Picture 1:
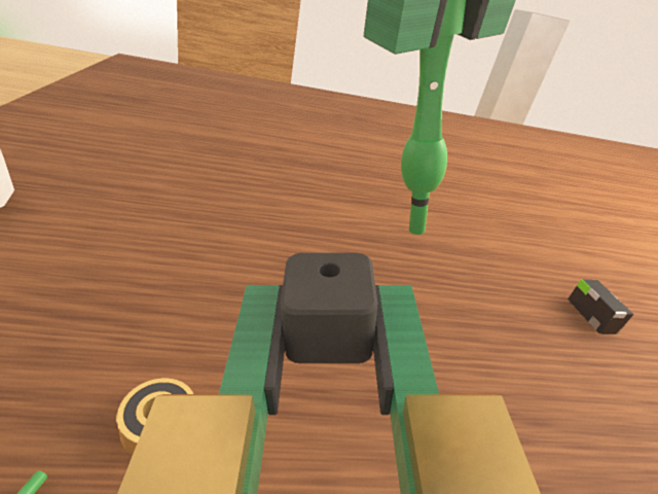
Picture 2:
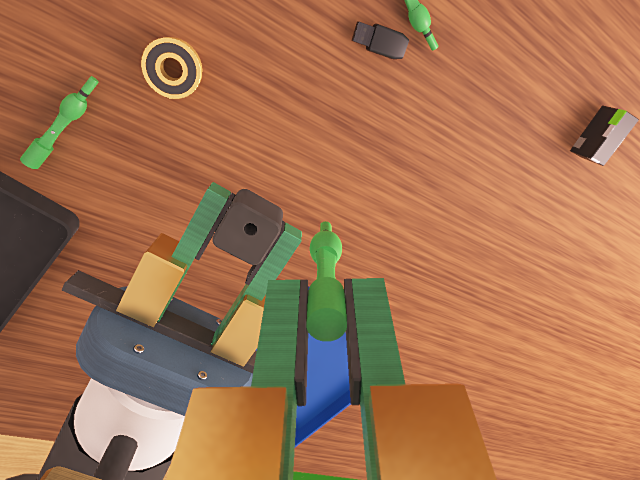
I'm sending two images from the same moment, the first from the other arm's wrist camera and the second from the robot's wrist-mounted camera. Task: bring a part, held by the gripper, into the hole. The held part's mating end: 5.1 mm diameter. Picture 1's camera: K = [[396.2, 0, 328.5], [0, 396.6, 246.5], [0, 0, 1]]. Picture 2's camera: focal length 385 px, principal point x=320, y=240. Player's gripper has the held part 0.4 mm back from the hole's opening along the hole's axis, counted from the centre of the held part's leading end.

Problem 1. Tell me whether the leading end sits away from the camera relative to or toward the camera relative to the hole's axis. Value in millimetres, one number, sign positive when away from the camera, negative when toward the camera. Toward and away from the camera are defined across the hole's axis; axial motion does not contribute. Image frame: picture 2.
-6

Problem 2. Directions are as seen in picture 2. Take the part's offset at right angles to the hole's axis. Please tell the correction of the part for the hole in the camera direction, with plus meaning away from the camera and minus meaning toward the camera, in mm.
+6 mm

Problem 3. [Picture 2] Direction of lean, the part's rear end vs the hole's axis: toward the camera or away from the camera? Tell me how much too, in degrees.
Toward, 1.4°

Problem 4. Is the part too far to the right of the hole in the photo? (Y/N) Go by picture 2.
Y

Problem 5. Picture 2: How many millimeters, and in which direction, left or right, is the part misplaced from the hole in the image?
33 mm, right

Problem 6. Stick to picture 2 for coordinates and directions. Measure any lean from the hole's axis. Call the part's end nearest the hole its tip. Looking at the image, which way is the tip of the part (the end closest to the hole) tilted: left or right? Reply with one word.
right

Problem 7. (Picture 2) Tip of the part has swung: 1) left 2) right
2
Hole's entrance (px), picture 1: x=329, y=269
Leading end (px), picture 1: x=416, y=230
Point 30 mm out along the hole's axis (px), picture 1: x=329, y=171
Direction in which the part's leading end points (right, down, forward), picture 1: [0.05, 0.81, 0.58]
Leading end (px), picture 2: x=325, y=226
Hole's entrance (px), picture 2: x=250, y=229
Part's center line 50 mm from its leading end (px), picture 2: x=326, y=282
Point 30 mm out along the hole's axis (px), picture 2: x=239, y=261
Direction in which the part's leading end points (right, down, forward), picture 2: [0.01, -0.40, 0.91]
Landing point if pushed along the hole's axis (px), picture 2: x=325, y=226
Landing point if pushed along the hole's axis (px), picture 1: x=416, y=231

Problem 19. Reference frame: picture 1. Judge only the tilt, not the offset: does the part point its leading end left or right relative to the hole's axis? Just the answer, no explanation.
Right

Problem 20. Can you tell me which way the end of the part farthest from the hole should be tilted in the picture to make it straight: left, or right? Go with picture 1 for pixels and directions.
Right
